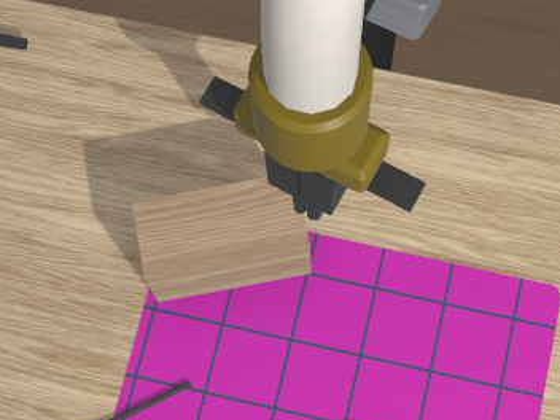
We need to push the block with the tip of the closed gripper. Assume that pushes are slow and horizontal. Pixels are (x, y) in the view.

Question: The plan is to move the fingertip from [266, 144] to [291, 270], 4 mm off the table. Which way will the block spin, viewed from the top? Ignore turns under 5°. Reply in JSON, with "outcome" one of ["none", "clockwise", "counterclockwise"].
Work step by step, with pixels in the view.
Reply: In the view, it goes mostly down.
The center of mass is at [224, 239]. Projected to the push's height, it's at [227, 250].
The push's line passes right of the center of mass.
Pushing down, right of the center of mass, turns it clockwise.
Answer: {"outcome": "clockwise"}
